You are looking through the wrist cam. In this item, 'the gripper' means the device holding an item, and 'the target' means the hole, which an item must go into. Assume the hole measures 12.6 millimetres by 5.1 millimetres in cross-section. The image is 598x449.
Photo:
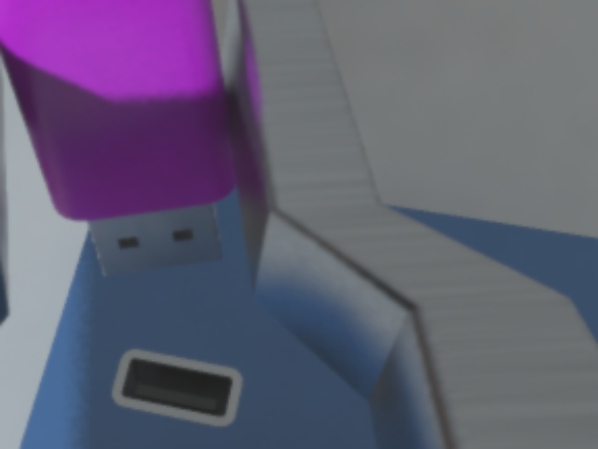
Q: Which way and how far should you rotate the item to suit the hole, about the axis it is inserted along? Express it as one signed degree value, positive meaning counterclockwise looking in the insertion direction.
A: -19°
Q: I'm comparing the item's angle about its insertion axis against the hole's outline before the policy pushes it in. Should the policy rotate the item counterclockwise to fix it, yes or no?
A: No.
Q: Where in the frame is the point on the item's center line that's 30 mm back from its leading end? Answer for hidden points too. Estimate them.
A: x=114, y=63
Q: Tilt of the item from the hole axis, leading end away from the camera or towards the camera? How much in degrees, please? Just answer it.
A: Towards, 1°
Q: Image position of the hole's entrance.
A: x=177, y=387
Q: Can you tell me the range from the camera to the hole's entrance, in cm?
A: 16.2 cm
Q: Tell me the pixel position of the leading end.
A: x=161, y=249
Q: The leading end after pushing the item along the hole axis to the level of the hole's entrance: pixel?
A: x=186, y=384
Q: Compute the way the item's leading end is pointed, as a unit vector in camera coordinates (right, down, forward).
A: [0.17, 0.66, 0.73]
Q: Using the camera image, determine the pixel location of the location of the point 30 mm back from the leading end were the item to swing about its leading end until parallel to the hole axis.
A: x=126, y=65
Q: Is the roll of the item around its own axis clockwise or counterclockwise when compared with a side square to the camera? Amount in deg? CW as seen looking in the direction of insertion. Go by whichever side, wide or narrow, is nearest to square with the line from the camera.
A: Clockwise, 7°
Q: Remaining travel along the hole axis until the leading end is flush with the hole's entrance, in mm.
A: 31.0 mm
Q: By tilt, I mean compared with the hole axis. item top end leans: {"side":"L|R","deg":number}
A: {"side":"L","deg":2}
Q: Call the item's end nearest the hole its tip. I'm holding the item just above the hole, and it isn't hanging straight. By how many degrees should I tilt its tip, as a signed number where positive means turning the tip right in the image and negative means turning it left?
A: -2°
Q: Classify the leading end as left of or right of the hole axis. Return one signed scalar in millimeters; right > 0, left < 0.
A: 1.2
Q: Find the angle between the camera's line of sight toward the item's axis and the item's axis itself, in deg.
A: 32°
